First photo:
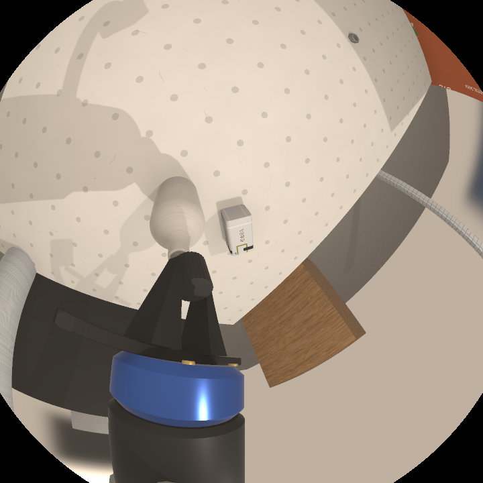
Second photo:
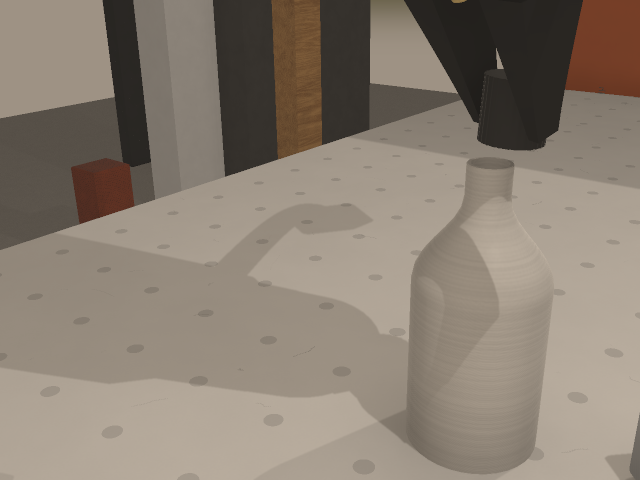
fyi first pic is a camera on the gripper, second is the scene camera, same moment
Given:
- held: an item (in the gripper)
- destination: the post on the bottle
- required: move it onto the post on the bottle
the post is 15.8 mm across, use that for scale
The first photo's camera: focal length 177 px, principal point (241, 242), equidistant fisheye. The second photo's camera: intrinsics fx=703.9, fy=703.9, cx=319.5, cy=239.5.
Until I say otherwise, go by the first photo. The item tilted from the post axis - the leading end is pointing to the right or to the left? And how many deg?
left, 2.6°
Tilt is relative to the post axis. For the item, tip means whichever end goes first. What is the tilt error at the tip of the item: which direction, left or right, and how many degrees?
Left, 2.6°
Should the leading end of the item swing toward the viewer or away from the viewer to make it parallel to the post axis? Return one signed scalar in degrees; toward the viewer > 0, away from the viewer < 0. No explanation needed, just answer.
-0.8
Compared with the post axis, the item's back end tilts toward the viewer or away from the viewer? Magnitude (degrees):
away, 0.8°
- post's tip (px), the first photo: (179, 258)
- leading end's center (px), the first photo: (188, 264)
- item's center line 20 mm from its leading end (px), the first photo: (194, 288)
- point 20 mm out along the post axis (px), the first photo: (181, 280)
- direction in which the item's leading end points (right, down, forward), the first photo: [-0.35, -0.60, 0.71]
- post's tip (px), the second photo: (490, 162)
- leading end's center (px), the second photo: (510, 141)
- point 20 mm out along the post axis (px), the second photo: (495, 103)
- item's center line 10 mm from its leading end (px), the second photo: (514, 111)
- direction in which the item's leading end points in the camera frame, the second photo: [-0.03, 0.92, 0.40]
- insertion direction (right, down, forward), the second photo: [0.02, 0.93, 0.38]
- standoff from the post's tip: 7 mm
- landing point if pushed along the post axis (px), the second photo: (508, 162)
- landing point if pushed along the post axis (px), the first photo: (187, 256)
